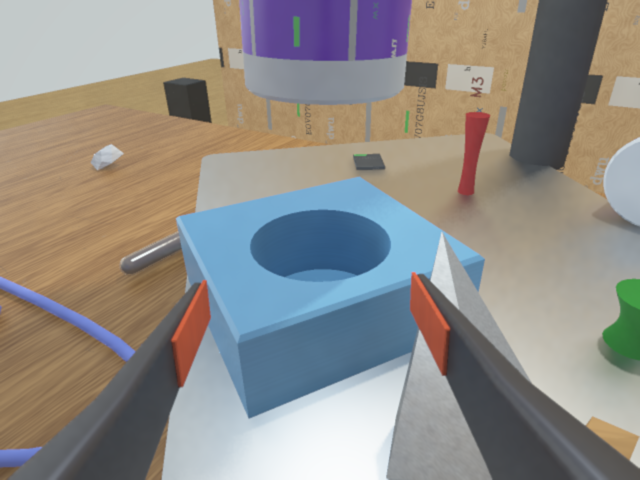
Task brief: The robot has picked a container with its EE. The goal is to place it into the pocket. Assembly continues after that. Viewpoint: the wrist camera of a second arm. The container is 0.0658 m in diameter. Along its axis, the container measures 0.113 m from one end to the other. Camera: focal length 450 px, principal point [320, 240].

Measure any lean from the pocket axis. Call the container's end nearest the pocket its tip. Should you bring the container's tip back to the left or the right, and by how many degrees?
The right, 2°

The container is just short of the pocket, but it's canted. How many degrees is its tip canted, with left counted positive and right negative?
+2°

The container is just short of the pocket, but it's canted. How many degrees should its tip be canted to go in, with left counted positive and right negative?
-2°

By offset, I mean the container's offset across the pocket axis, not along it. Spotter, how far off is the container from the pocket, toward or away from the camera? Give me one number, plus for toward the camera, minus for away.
-2.9 mm

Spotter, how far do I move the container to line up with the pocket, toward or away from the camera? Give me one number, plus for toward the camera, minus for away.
+2.9 mm

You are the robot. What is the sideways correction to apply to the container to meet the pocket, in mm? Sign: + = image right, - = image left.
-3.1 mm

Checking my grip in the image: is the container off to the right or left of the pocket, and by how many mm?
Right, 3.1 mm

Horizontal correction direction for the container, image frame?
left

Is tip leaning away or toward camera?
toward
